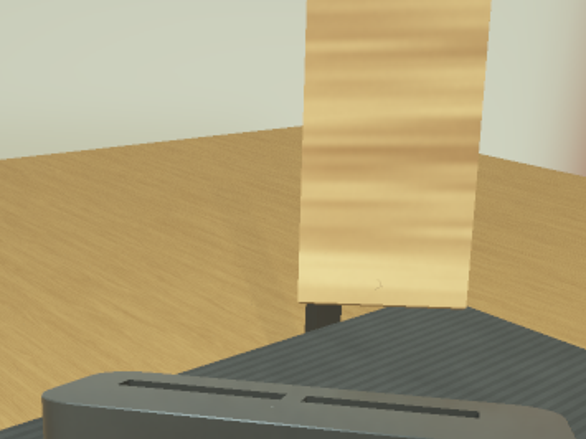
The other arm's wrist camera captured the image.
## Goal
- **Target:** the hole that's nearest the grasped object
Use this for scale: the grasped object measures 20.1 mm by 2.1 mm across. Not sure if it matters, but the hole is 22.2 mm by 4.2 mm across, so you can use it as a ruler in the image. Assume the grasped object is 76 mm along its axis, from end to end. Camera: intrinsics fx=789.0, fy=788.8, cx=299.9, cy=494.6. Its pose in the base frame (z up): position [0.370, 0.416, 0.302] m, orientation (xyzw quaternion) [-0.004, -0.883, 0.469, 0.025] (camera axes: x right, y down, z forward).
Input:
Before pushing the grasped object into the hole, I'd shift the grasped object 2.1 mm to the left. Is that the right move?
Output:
Not yet. That move goes the wrong way. Tilt the grasped object's tail end 3° toward the viewer, pivoting on its tip. Shift the grasped object 2.1 mm to the right. Then guide it straight in.
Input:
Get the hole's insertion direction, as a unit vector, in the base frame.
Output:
[0.02, 0.27, -0.96]
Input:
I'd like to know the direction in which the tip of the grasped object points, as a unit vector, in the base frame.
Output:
[0.00, 0.33, -0.94]
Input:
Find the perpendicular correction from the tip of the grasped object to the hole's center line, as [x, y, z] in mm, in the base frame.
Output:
[-2.2, -0.1, -0.1]
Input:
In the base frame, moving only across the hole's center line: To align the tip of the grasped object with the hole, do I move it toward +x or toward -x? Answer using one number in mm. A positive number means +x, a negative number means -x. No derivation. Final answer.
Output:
-2.2
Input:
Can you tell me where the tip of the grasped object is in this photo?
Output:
(381, 306)
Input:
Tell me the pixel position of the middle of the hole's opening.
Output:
(389, 406)
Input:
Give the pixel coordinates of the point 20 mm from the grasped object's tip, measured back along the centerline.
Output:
(391, 126)
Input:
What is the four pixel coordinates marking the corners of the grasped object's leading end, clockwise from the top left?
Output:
(297, 303), (301, 303), (465, 309), (465, 309)
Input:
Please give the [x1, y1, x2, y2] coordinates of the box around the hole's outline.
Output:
[300, 395, 479, 418]
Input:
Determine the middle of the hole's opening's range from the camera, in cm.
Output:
10.1 cm
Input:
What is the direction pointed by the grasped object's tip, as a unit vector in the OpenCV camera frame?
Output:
[-0.03, 0.97, 0.26]
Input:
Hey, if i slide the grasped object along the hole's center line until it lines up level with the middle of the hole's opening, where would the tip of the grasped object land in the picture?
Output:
(373, 406)
